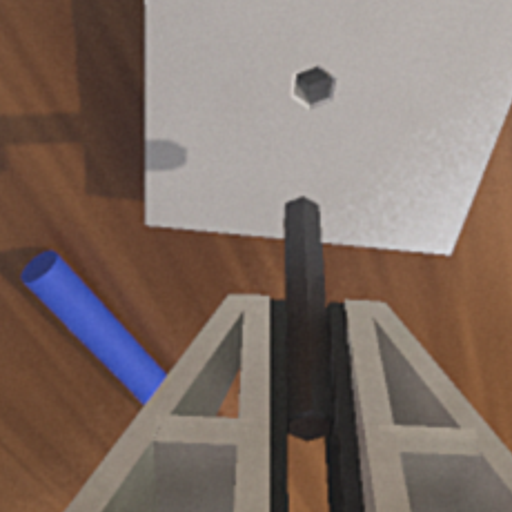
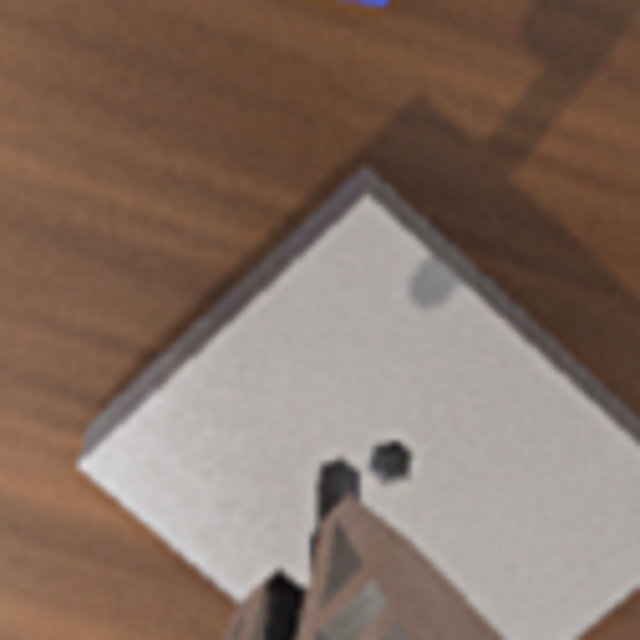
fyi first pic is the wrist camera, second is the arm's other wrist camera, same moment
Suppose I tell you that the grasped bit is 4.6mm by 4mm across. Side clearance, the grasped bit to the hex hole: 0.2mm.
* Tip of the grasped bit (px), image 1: (301, 210)
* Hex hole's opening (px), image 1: (313, 87)
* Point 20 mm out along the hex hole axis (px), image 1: (320, 186)
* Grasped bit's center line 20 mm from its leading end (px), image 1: (306, 340)
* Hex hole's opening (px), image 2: (391, 461)
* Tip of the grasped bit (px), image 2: (337, 476)
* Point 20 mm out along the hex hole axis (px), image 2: (402, 583)
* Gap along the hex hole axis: 12 mm
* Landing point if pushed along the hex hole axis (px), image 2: (335, 407)
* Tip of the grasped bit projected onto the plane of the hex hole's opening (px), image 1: (298, 150)
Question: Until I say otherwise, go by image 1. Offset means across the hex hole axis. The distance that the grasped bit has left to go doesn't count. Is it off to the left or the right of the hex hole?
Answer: left
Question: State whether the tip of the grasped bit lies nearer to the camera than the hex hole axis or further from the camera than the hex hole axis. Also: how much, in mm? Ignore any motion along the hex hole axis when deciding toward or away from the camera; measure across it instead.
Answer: Further, 9 mm
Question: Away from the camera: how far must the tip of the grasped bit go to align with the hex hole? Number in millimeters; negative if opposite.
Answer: -9
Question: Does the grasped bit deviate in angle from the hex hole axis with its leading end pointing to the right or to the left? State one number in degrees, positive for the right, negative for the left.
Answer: 0
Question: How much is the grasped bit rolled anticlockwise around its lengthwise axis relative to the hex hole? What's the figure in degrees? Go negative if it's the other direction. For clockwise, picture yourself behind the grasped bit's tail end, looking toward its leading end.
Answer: 3
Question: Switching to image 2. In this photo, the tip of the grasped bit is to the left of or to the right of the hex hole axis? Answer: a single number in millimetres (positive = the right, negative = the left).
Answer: -6
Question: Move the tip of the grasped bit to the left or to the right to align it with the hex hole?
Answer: Right
